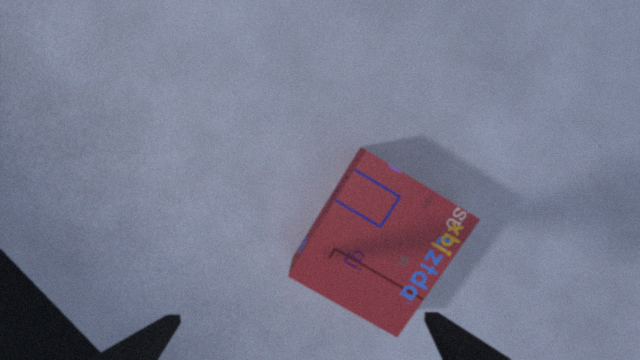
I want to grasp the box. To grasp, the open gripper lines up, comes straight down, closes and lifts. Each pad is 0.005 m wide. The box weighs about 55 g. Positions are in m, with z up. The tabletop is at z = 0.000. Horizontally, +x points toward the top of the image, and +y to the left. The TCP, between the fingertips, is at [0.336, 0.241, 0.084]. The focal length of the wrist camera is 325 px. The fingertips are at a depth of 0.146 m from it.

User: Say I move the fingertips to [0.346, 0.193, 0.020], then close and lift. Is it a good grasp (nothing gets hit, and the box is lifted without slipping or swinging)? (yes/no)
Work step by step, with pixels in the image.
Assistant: Open fingertips: [295, 246] and [468, 244]
Their height above the table: 0.020 m
Way in: clear.
The fingers overlap it by 0.010 m from their tips.
Width at the pads: 0.096 m
Once gripped, the pads press on it about 30° from head-on.
Weight: about 55 g
Center of mass: [378, 239], 0.004 m horizontally from the middle of where it's gripped
The pads can hold that.
Answer: yes

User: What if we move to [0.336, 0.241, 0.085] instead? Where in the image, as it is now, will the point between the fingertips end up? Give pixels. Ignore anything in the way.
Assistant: [302, 318]

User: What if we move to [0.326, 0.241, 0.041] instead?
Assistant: [306, 290]

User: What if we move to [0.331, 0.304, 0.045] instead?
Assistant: [196, 285]

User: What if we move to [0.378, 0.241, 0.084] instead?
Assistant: [301, 227]
